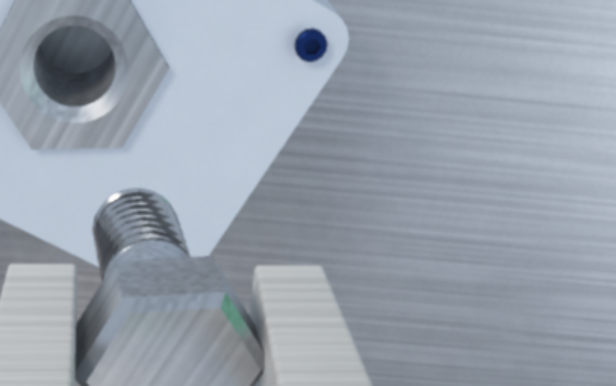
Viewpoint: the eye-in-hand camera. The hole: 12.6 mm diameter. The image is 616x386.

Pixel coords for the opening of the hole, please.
(74, 70)

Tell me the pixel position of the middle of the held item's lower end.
(135, 225)

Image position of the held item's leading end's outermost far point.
(134, 262)

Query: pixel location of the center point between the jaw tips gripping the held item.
(163, 303)

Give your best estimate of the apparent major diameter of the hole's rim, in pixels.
83 px

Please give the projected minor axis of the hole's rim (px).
81 px

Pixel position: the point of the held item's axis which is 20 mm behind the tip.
(153, 298)

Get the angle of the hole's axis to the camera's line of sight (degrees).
17°

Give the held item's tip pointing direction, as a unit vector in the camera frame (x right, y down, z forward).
[-0.09, -0.53, 0.84]

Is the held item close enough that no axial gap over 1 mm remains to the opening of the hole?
No

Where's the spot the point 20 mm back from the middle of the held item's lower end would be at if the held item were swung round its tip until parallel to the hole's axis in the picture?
(139, 297)

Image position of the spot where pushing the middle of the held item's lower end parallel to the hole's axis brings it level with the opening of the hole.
(130, 156)

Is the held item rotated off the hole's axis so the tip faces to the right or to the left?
Left

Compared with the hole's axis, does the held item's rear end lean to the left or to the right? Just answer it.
Right

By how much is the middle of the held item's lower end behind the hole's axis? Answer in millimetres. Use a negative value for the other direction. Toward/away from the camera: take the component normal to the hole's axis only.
13.8

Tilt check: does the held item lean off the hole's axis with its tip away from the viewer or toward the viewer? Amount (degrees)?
0°
